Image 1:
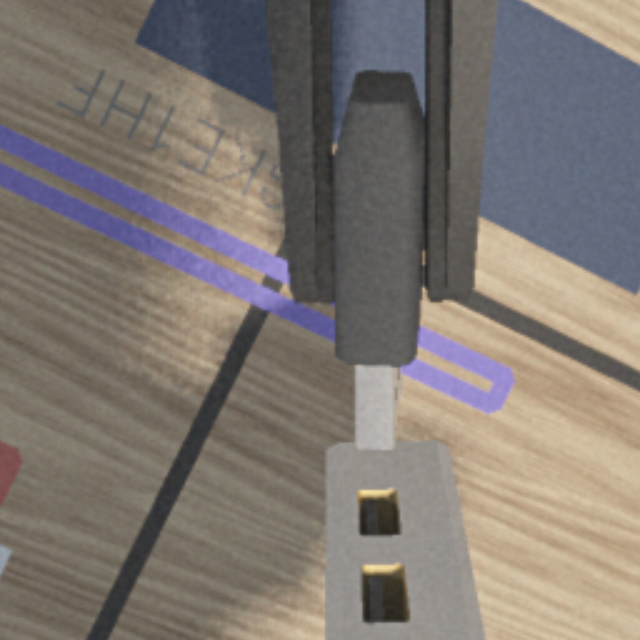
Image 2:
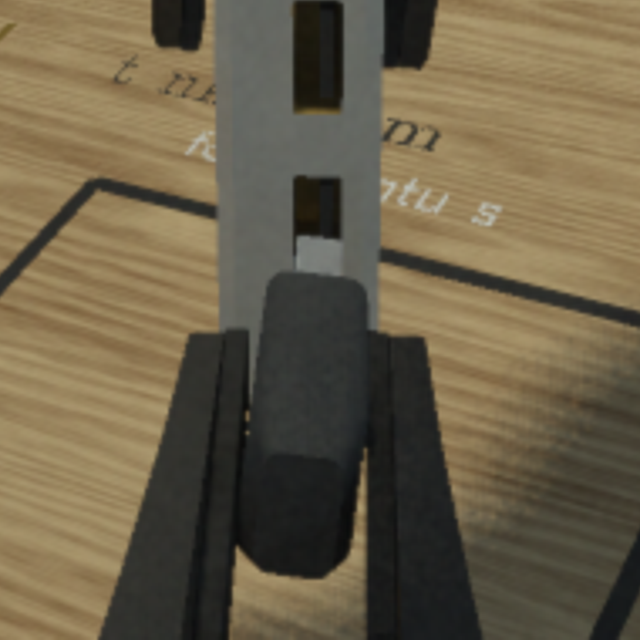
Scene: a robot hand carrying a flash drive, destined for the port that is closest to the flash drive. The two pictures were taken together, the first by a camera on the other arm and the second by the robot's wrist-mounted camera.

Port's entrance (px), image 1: (379, 511)
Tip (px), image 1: (378, 421)
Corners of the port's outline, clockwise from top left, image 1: (357, 489), (397, 489), (401, 535), (359, 536)
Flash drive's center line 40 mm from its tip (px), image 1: (381, 105)
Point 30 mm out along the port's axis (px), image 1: (377, 276)
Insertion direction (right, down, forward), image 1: [0.00, 0.95, 0.31]
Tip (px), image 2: (314, 296)
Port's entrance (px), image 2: (316, 229)
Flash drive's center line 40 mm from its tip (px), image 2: (299, 502)
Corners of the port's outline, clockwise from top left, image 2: (292, 175), (342, 176), (341, 283), (292, 282)
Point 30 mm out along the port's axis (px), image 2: (310, 413)
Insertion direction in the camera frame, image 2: [0.03, -0.35, 0.94]
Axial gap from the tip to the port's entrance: 11.8 mm
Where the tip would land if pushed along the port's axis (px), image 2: (316, 230)
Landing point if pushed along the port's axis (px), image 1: (379, 511)

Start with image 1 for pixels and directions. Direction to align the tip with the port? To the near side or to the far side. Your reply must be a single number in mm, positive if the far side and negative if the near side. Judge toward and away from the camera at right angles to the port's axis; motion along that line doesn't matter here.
-0.1

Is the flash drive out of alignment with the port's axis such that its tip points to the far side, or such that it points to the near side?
Far side

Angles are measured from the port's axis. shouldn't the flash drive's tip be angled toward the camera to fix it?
yes

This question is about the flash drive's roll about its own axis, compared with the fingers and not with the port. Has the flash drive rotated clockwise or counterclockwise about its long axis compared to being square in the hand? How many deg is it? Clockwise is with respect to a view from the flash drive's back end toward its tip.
Clockwise, 6°

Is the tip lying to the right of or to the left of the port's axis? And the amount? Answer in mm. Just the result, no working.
0.0 mm

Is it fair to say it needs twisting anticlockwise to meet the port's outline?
Yes

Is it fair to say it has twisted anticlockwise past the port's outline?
No

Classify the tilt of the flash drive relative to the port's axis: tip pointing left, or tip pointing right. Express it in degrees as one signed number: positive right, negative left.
-1
